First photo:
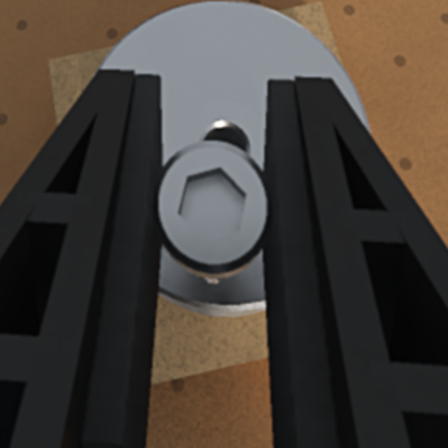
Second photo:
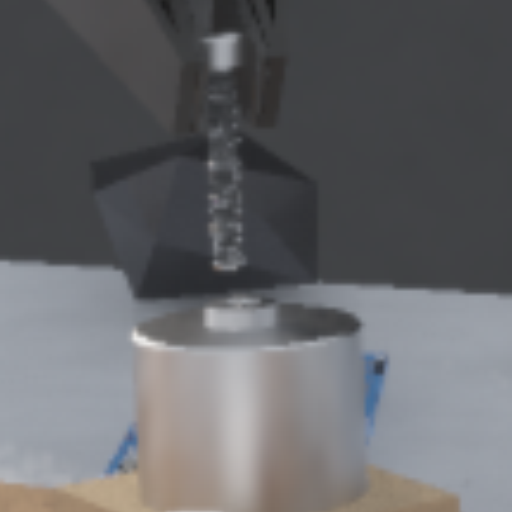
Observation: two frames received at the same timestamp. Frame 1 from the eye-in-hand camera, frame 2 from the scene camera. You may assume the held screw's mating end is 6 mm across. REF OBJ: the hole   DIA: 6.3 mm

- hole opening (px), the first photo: [224, 148]
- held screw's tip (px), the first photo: [211, 256]
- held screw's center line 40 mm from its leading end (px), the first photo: [212, 210]
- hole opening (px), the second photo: [241, 303]
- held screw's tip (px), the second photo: [228, 265]
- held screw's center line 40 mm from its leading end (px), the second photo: [219, 54]
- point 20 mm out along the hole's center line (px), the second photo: [236, 195]
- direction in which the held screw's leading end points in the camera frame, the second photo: [0.04, 1.00, 0.07]
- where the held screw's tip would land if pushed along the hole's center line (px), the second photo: [229, 290]
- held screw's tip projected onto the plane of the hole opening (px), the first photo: [211, 259]

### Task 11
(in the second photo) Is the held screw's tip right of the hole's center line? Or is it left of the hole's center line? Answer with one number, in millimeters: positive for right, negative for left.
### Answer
-2.1

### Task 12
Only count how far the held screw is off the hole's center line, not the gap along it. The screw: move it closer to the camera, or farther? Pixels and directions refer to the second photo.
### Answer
Closer
